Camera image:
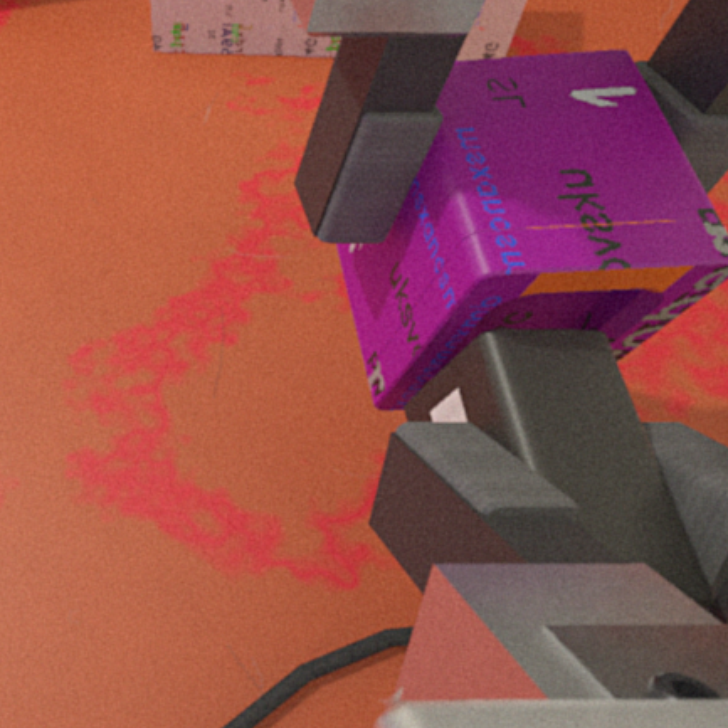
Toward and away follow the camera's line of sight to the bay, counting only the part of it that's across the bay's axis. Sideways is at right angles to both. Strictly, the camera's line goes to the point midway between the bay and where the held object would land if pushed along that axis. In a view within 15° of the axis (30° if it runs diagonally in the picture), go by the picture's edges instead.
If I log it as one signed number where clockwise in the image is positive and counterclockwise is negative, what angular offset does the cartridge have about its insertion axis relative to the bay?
5°

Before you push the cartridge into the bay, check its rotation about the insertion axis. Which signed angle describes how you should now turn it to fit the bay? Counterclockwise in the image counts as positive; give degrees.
+5°

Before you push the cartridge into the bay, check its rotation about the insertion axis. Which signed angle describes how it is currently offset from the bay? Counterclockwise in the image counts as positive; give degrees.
-5°

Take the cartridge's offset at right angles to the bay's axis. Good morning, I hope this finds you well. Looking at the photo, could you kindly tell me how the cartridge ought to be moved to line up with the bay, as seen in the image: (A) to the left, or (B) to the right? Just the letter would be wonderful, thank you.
B

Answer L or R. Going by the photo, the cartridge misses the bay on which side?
L

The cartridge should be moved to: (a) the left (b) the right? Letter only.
b
